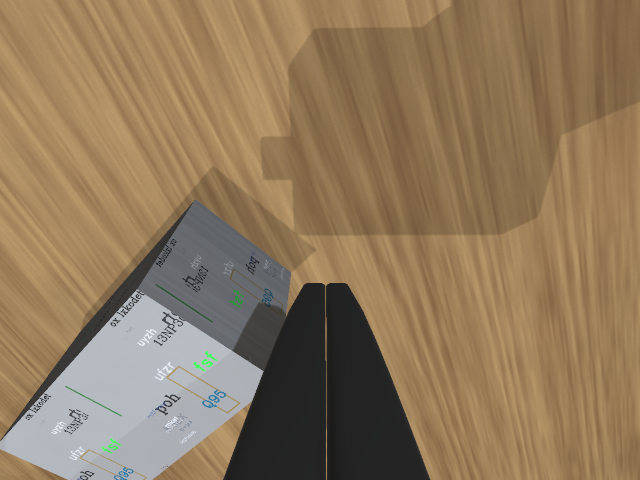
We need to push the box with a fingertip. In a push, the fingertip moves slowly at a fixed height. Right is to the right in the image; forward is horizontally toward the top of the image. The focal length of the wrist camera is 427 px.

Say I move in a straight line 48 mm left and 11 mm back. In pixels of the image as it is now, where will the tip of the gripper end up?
[184, 322]

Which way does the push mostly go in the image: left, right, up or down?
left

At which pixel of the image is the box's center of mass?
[158, 350]

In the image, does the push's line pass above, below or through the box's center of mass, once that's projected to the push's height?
Above it

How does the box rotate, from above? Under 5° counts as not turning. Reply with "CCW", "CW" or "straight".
CCW

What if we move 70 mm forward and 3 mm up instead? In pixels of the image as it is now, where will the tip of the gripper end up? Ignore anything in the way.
[327, 68]

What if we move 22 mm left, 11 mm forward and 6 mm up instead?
[253, 277]

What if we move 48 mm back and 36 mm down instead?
[324, 334]

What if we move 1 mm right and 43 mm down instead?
[327, 233]

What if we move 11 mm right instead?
[360, 296]

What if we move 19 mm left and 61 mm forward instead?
[252, 104]
